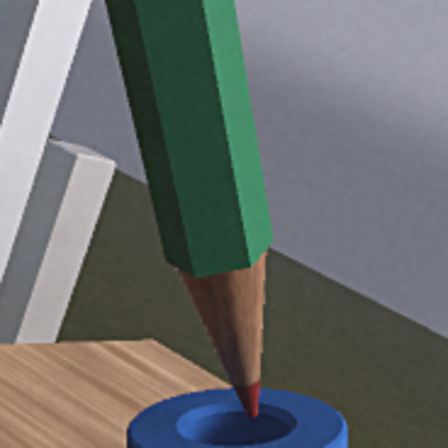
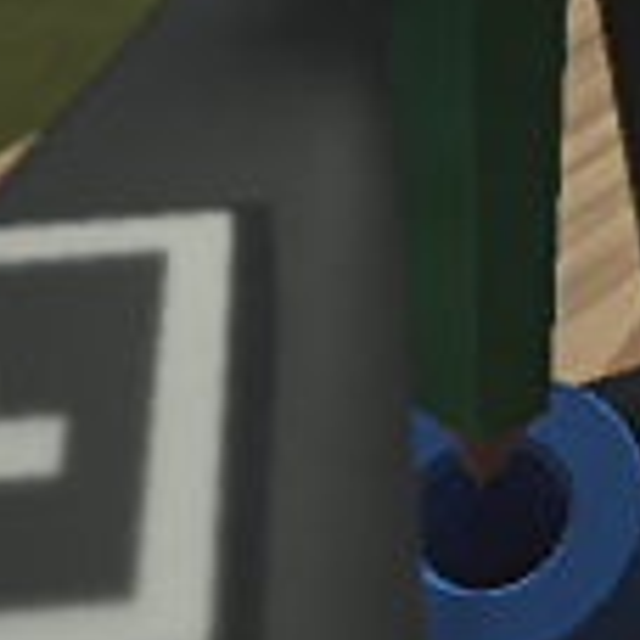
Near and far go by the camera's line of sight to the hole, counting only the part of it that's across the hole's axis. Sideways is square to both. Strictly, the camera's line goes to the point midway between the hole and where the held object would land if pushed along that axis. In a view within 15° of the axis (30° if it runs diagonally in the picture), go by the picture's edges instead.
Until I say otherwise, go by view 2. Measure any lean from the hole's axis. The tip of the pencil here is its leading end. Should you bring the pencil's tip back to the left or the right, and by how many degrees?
The right, 8.2°
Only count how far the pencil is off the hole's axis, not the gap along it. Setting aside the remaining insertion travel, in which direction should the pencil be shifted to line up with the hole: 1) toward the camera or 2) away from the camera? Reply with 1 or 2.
1
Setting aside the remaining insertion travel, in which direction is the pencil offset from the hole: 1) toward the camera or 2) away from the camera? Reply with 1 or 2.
2
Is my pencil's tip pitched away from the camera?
Yes.
